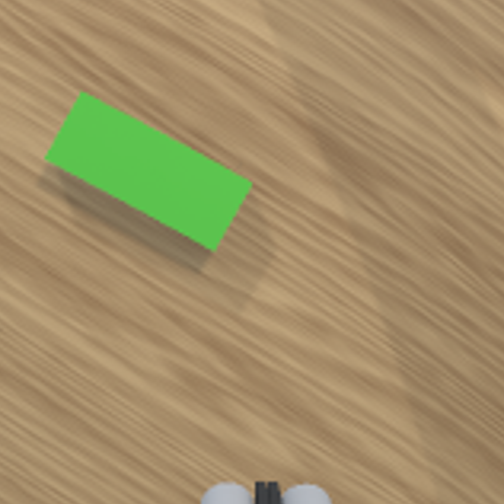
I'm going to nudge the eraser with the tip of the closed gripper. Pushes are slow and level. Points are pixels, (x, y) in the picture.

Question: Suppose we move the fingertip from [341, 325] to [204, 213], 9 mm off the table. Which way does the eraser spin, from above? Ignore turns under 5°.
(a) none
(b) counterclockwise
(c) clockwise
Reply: a
